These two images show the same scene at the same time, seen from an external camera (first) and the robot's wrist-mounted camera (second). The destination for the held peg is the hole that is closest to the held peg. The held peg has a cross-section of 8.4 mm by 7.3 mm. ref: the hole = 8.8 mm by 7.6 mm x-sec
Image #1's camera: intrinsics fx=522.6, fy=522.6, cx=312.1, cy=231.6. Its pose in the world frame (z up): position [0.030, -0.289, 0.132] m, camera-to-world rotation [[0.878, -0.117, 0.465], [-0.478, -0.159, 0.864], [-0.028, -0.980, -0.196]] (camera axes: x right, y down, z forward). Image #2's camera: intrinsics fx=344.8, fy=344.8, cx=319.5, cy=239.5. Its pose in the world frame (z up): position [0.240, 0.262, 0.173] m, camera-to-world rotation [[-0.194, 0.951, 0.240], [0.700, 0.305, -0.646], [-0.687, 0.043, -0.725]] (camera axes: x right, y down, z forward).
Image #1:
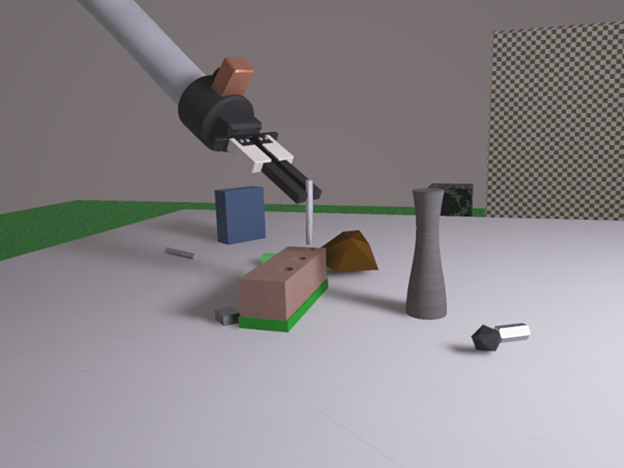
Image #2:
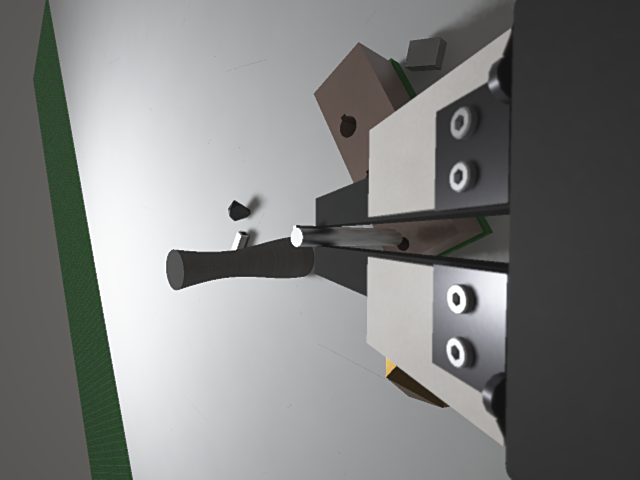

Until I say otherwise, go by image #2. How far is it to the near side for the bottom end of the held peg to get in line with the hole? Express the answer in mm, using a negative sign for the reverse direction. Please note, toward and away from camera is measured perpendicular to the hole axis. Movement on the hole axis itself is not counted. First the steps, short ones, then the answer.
Image #2: tip at (396, 238), hole at (403, 244)
Image #1: tip at (309, 243), hole at (311, 249)
Let g be the gap along the axis, d the offset away from image #2's camera, and s the offset downward in image #2
s ≈ -3.3 mm
In image #2 it looks 3.0 mm out along the axis: 0.5 g + 0.87 d + 0.02 s = 3.0
In image #1 it looks 6.1 mm out along the axis: 0.97 g - 0.15 d + 0.18 s = 6.1
Solving: g = 6.8 mm, d = -0.4 mm
So: -0.4
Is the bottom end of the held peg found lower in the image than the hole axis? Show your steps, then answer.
Tip at (396, 238), hole at (403, 244)
Gap along the axis ≈ 6.8 mm
Pushed straight in, it lands at (403, 237)
Its miss has a component of 6.2 px toward the top of the picture
Scale that way ≈ 1.87 px/mm
Offset = 6.2 / 1.87 = 3.3 mm
So: no
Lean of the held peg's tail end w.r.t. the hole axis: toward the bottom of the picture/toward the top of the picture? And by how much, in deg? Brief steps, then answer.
Tip at (396, 238)
50 mm back along its center line: (325, 237)
If it were straight, that would be at (333, 242)
The difference has a component of 6.2 px toward the top of the picture
At about 2.38 px/mm, that's 6.2 / 2.38 = 2.6 mm
Its tail end leans asin(2.6 / 50) = 3° that way, so its tip points toward the bottom of the picture
So: 3 degrees up
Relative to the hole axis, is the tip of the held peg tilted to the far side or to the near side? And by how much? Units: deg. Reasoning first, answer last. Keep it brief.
Tip at (396, 238)
50 mm back along its center line: (325, 237)
If it were straight, that would be at (333, 242)
The difference has a component of 7.2 px to the far side
At about 1.77 px/mm, that's 7.2 / 1.77 = 4.1 mm
Its tail end leans asin(4.1 / 50) = 5° that way, so its tip points to the near side
So: 5 degrees to the near side
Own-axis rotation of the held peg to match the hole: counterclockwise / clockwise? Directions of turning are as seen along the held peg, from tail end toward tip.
counterclockwise
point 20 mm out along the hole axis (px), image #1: (311, 230)
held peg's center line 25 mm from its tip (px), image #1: (309, 219)
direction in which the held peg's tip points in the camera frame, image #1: [0.00, 0.96, 0.29]
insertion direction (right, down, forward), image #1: [0.03, 0.98, 0.20]
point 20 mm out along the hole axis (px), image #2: (382, 246)
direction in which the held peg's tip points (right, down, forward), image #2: [0.75, 0.00, 0.66]
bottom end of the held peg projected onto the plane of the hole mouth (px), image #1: (309, 249)
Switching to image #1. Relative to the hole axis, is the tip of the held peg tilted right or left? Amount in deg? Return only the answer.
2 degrees left
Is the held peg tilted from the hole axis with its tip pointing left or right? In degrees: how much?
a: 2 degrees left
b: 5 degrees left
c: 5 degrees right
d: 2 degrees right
a
